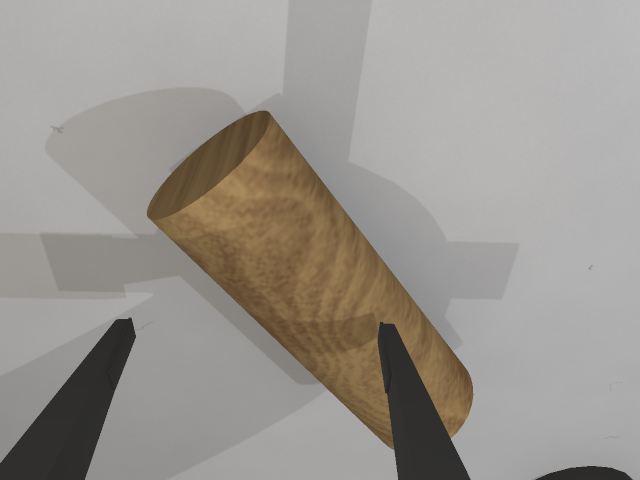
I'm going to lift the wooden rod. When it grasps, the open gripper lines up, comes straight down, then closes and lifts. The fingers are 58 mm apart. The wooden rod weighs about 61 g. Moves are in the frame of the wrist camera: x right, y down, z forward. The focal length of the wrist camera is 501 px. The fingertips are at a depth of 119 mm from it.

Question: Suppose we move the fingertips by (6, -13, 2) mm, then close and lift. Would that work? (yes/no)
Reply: no
